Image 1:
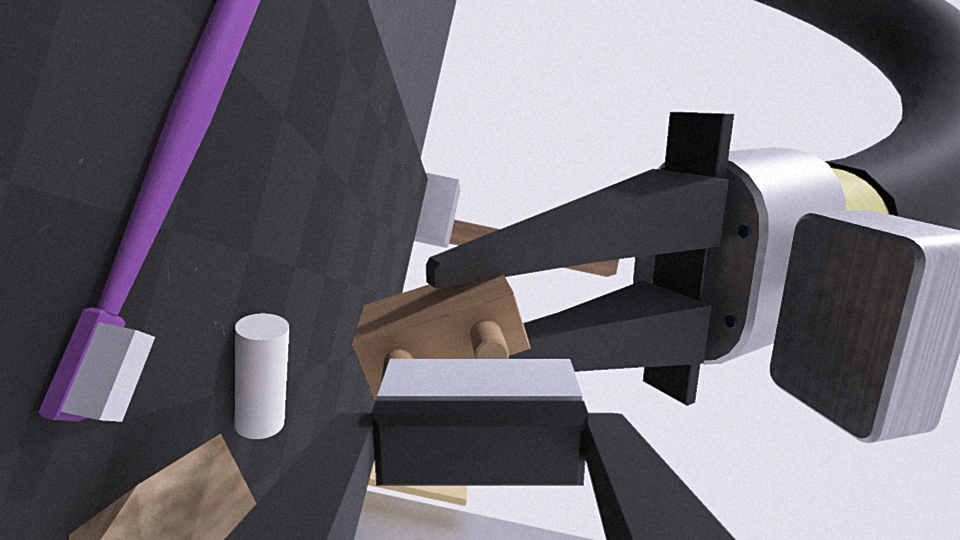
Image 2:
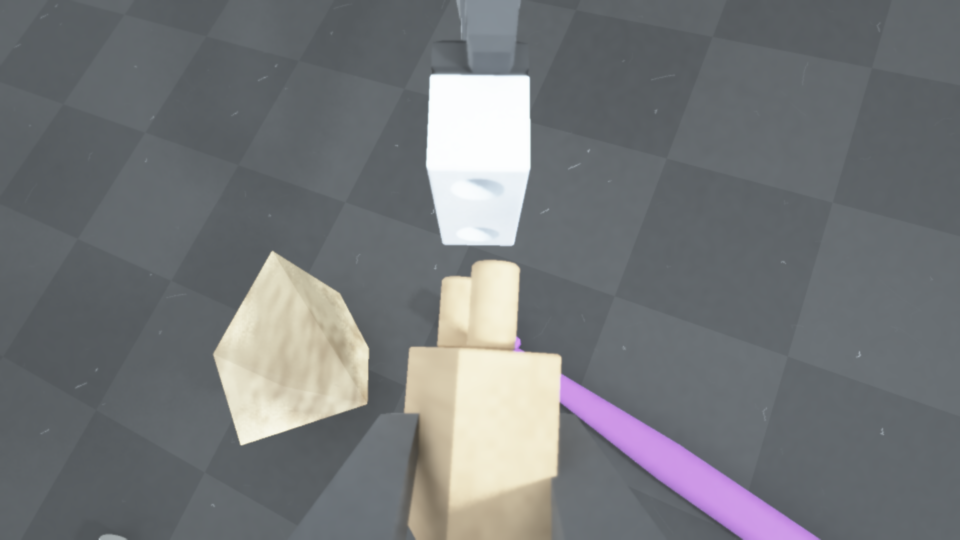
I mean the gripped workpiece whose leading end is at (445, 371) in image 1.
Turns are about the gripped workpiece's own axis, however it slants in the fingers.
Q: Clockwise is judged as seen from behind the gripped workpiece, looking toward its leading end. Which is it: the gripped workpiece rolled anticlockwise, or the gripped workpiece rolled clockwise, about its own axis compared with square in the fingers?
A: Clockwise

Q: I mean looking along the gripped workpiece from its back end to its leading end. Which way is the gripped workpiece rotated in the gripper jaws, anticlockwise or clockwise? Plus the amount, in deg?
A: 17° clockwise

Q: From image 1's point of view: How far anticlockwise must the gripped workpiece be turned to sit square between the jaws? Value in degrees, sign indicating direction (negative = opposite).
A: -17
